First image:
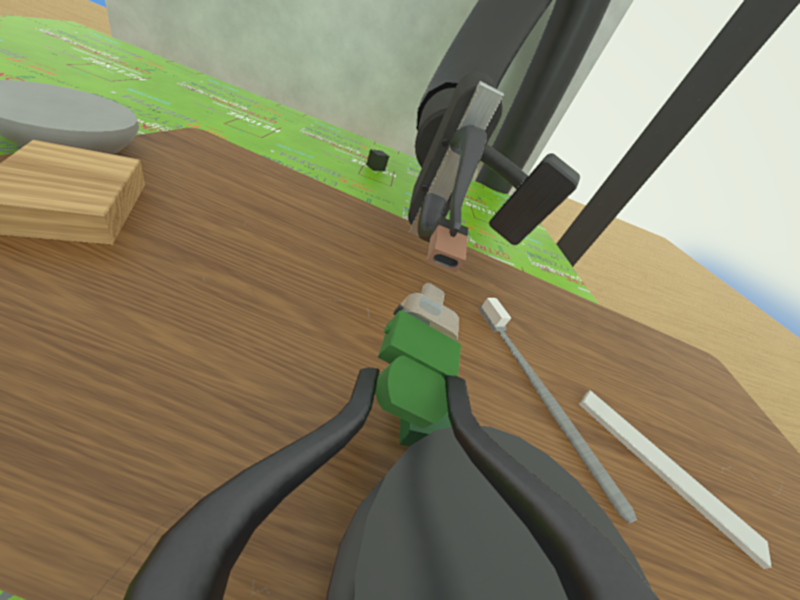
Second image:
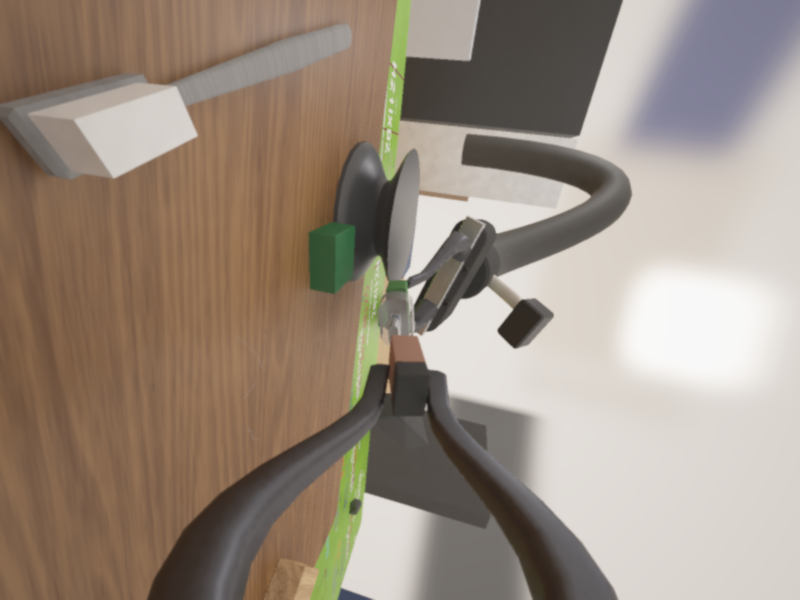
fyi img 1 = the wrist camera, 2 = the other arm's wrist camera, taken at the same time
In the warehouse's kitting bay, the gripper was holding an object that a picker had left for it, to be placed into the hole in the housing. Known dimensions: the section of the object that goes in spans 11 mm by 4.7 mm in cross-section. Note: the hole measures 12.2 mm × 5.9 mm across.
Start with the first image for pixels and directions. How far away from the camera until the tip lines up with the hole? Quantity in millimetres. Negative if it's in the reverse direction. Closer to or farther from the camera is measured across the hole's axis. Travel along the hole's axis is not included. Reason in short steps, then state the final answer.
The first image: tip at (433, 289), hole at (445, 260)
The second image: tip at (393, 336), hole at (402, 354)
Let g be the gap along the axis, d the offset away from the first image's camera, and s the offset to the right in the first image
s ≈ -3.6 mm
In the first image it looks 14.0 mm out along the axis: 0.74 g + 0.67 d + 0.01 s = 14.0
In the second image it looks -2.5 mm across the axis (right is positive): -0.82 d + 0.57 s = -2.5
Solving: g = 18.5 mm, d = 0.5 mm
Answer: -0.5

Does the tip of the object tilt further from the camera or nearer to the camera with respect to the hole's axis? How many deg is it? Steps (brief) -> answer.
If it were straight, the object would be seen about 54° from end-on
It's seen about 42° from end-on
Its tail end leans 54 - 42 = 12° nearer to the camera, so its tip points further from the camera
Answer: Further, 12 degrees

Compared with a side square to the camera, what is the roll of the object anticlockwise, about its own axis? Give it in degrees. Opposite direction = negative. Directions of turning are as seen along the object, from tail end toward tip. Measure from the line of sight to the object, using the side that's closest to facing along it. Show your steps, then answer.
Across its tip, its midline runs from (424, 284) to (442, 295)
Square to the camera, that would run from (423, 287) to (444, 292)
So it's rolled about 26° clockwise
Answer: -26

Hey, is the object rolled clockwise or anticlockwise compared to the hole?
Clockwise

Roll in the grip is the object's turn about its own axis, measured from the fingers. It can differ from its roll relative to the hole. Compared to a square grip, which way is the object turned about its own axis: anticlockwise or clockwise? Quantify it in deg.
Clockwise, 28 degrees

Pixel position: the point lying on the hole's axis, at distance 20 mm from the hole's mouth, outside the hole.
(441, 292)

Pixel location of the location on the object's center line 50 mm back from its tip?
(414, 382)

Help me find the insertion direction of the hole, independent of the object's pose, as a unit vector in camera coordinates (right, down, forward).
[0.18, -0.81, 0.55]

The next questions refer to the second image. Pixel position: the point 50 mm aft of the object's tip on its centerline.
(400, 301)

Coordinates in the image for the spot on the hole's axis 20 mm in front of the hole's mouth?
(397, 328)

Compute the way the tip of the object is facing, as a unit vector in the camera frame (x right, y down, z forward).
[-0.06, 0.31, -0.95]

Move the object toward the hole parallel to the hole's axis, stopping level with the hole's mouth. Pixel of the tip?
(397, 360)

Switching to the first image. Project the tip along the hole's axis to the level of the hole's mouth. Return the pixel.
(438, 260)

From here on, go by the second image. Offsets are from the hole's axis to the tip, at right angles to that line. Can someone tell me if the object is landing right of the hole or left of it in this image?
It's landing left of it.

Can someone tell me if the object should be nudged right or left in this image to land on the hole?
It should be nudged right.
